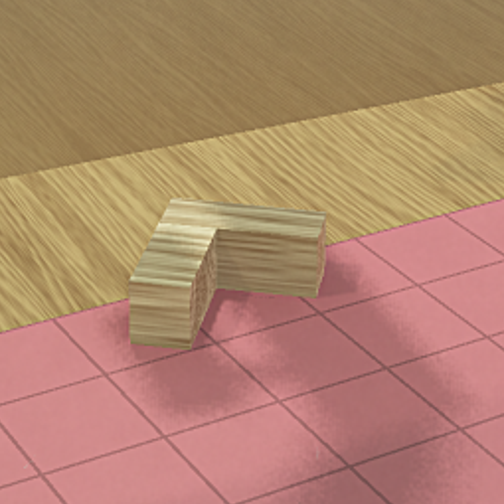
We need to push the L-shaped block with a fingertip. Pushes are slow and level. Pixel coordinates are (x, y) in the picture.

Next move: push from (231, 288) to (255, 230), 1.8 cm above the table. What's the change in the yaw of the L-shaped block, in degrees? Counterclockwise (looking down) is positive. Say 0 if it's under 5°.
26
